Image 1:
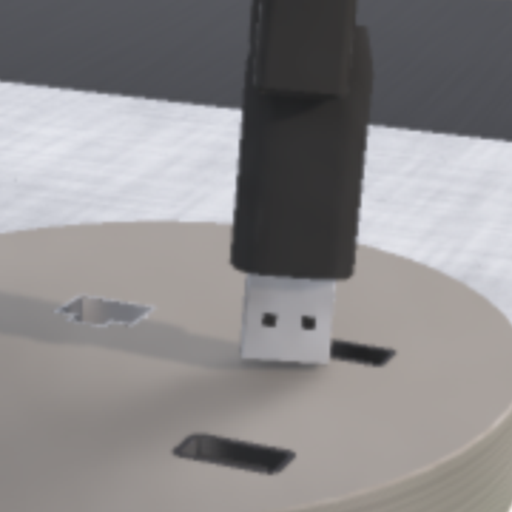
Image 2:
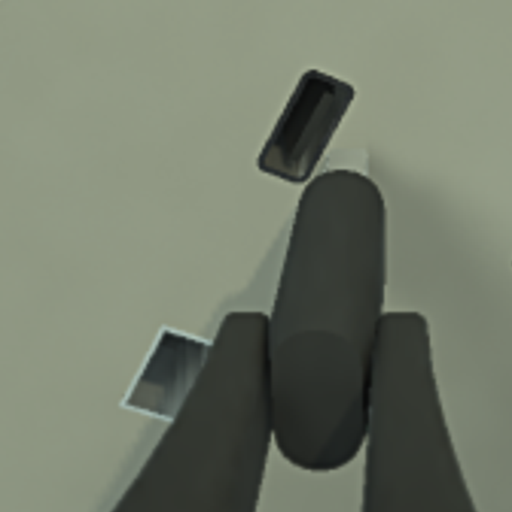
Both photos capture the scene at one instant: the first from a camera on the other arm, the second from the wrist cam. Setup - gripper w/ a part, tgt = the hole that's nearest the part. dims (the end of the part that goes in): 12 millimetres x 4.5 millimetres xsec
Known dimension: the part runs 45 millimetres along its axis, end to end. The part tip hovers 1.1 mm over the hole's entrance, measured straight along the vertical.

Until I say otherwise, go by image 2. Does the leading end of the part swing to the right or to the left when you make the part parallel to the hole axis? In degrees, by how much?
Left, 9°
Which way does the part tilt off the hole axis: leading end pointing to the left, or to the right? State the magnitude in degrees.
Right, 9°
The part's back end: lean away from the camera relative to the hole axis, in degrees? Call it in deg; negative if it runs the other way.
-8
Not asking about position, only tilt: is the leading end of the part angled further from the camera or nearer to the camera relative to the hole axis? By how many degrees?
Further, 8°
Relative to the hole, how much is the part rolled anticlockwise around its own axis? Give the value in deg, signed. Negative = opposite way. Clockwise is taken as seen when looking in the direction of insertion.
28
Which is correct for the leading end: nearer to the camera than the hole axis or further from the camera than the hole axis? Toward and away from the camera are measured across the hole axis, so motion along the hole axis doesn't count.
Further
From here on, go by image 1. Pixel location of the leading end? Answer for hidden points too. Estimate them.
[283, 359]
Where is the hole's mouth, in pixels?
[344, 351]
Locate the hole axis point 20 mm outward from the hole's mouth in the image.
[346, 214]
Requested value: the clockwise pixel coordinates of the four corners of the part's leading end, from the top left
[238, 352], [325, 358], [328, 365], [241, 359]
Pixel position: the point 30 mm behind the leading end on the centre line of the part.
[303, 138]
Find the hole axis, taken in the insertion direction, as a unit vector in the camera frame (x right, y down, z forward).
[-0.03, 0.90, 0.44]
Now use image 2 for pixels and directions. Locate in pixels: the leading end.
[349, 195]
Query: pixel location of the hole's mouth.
[305, 127]
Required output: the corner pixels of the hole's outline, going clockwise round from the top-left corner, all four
[310, 74], [349, 91], [301, 179], [262, 164]
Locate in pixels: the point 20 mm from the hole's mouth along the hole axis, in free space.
[323, 212]
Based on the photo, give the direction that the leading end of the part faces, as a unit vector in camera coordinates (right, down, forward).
[0.00, -0.31, 0.95]
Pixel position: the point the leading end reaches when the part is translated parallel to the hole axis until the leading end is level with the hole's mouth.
[348, 190]
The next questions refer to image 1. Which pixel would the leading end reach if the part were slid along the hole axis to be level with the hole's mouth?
[283, 366]
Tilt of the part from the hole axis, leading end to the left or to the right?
Left
